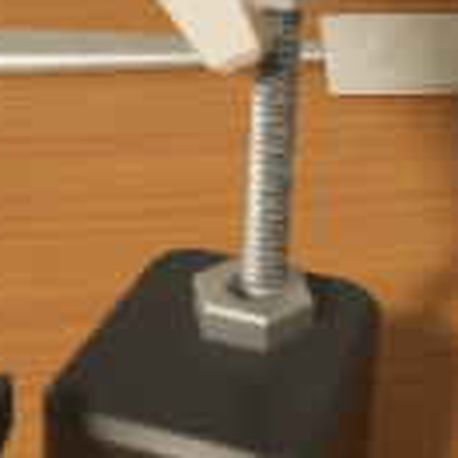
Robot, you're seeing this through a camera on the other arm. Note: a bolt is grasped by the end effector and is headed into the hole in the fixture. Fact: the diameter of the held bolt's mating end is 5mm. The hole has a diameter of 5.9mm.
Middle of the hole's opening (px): [253, 285]
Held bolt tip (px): [264, 285]
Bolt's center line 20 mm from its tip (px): [273, 116]
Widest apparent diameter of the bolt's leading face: 44 px
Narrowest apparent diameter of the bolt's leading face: 24 px
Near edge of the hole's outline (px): [252, 300]
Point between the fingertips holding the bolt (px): [261, 47]
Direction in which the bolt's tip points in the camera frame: [-0.06, 0.95, 0.30]
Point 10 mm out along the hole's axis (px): [258, 203]
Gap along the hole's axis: 0 mm
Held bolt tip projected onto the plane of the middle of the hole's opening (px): [264, 286]
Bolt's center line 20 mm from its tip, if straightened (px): [273, 116]
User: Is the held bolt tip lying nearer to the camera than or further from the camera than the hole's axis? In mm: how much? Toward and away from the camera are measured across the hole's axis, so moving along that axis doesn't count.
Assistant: 0 mm
